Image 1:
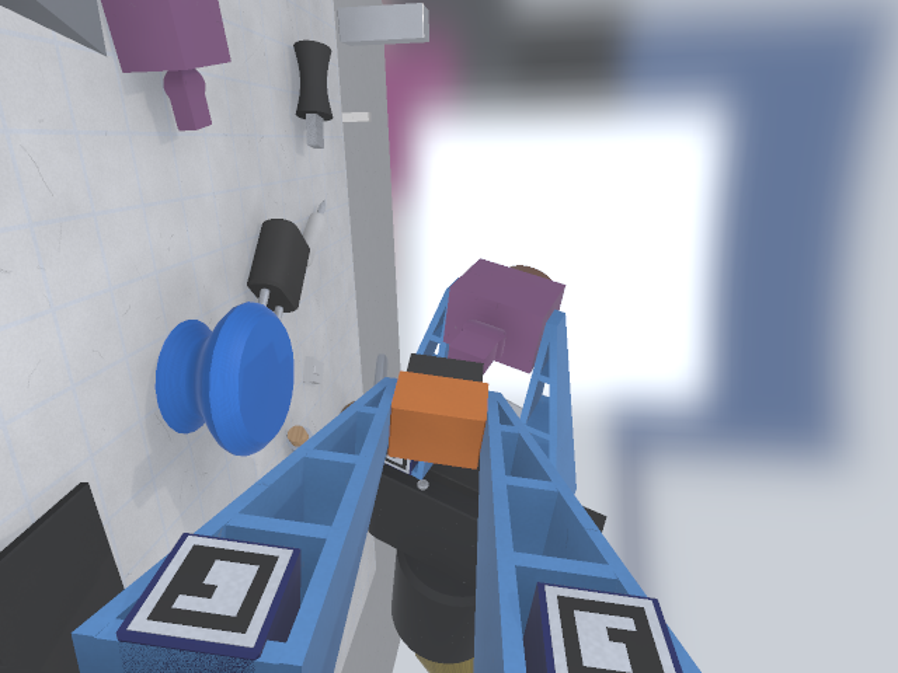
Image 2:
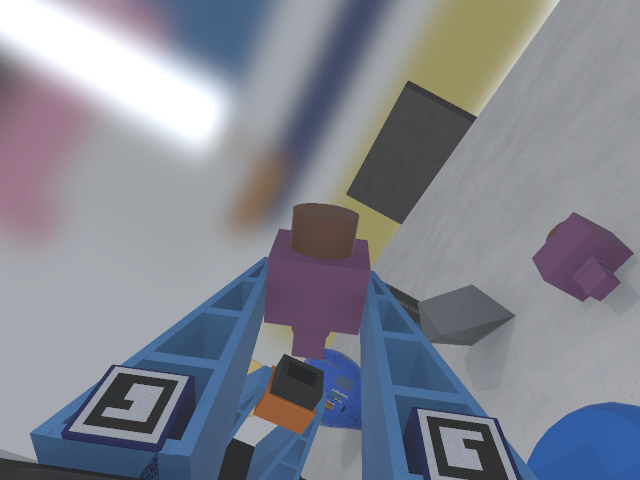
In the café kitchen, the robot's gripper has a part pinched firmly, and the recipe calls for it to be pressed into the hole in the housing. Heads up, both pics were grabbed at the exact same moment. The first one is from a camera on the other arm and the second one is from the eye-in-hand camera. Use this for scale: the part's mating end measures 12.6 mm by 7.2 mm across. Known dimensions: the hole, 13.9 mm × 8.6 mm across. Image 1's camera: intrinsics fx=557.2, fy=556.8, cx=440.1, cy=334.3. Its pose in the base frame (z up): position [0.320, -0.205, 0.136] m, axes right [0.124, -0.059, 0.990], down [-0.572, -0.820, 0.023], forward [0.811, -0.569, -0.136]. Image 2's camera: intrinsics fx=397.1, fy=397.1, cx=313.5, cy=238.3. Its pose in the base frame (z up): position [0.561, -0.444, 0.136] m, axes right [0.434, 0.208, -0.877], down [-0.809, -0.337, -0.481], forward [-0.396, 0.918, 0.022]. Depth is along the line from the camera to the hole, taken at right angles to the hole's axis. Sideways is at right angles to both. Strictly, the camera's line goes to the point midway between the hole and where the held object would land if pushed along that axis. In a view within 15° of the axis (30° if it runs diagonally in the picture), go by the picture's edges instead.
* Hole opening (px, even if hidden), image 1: [444, 378]
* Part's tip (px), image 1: [465, 361]
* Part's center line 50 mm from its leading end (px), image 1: [518, 295]
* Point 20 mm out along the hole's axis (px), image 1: [450, 338]
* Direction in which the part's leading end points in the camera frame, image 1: [-0.44, 0.47, -0.76]
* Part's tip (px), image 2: [307, 352]
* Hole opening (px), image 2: [302, 374]
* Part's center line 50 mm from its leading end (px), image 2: [322, 242]
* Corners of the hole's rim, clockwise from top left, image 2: [289, 361], [317, 373], [316, 388], [287, 375]
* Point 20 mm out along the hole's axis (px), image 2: [323, 342]
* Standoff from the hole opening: 17.0 mm
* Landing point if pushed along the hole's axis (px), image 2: [289, 379]
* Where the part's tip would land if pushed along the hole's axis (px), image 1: [461, 397]
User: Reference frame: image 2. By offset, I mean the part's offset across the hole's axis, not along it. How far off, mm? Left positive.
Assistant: 3.3 mm
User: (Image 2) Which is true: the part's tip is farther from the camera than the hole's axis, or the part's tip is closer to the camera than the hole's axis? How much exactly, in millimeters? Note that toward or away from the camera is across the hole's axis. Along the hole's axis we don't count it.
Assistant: Closer, 7.4 mm
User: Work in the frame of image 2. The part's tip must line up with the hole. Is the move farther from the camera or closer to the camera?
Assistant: Farther
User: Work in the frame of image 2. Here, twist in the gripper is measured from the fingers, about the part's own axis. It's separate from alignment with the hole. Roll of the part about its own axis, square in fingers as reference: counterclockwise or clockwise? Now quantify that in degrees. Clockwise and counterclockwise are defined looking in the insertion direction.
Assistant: 0°
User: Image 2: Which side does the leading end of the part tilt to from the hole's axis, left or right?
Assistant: Right
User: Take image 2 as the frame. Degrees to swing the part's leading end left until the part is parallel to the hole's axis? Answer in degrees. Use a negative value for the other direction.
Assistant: 19
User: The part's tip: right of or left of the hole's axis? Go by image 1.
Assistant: Right
